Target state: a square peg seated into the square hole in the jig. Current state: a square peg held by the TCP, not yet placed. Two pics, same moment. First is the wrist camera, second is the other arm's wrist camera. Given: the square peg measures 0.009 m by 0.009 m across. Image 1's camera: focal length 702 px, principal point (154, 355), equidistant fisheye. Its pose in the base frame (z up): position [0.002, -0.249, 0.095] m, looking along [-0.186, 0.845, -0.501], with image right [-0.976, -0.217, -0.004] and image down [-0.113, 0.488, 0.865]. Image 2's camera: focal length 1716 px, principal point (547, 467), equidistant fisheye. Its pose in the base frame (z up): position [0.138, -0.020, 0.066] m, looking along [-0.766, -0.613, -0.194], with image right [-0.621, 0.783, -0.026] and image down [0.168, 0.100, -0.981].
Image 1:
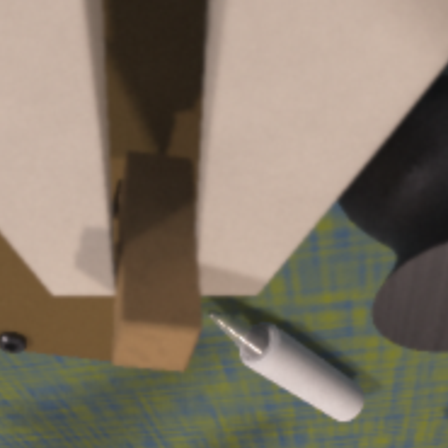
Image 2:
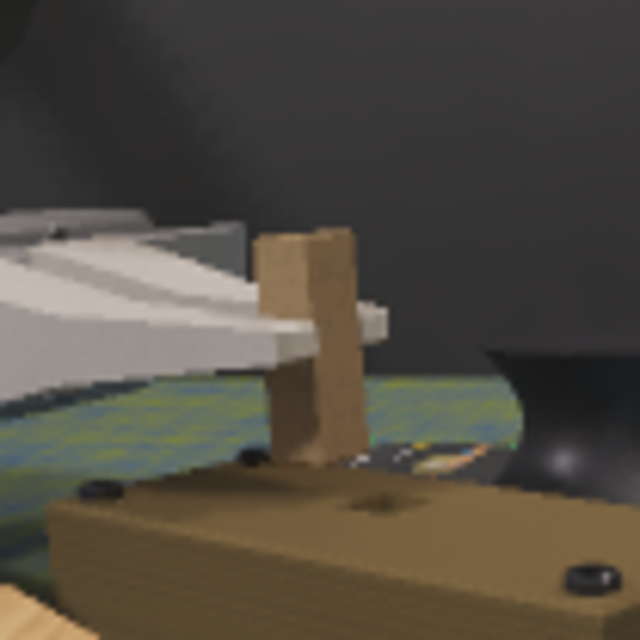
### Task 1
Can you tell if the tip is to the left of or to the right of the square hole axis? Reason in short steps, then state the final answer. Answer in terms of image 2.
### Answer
Tip at (321, 459), square hole at (386, 504)
Gap along the axis ≈ 4.7 mm
Pushed straight in, it lands at (323, 494)
Its miss has a component of 62.8 px to the left
Scale that way ≈ 7.78 px/mm
Offset = 62.8 / 7.78 = 8.1 mm
Answer: Left

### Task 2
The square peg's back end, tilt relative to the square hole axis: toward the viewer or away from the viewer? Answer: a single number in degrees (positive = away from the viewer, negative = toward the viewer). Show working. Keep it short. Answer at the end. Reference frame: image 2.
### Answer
If it were straight, the square peg would be seen about 79° from end-on
It's seen about 81° from end-on
Its back end leans 81 - 79 = 2° away from the viewer, so its tip points toward the viewer
Answer: 2

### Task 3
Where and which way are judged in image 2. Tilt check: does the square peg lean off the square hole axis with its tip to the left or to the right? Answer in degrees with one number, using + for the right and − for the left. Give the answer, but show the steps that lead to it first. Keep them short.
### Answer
Tip at (321, 459)
20 mm back along its center line: (308, 306)
If it were straight, that would be at (313, 306)
The difference has a component of 5.5 px to the left
At about 7.78 px/mm, that's 5.5 / 7.78 = 0.7 mm
Its back end leans asin(0.7 / 20) = 2° that way, so its tip points to the right
Answer: 2

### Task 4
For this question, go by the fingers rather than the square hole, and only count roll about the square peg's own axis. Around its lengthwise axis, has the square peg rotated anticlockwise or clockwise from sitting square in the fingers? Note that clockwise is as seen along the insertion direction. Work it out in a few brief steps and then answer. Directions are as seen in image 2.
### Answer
Across its tip, its midline runs from (298, 458) to (344, 460)
Square in the fingers, that would run from (295, 459) to (347, 460)
So it's rolled about 10° clockwise
Answer: Clockwise

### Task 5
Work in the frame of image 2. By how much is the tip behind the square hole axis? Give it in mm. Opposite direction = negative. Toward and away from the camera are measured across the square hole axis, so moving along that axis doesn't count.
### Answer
7.5

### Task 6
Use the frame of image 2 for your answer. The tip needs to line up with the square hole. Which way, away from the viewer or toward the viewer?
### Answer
Toward
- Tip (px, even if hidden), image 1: (154, 176)
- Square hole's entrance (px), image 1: (142, 203)
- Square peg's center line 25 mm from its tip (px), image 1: (155, 319)
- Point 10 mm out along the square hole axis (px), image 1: (141, 253)
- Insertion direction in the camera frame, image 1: [0.00, -0.87, 0.50]
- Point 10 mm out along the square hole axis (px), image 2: (382, 425)
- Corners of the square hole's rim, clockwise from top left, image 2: (334, 506), (385, 493), (438, 501), (387, 515)
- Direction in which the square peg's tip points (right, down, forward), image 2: [0.07, 0.98, 0.17]
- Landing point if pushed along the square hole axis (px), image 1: (154, 153)
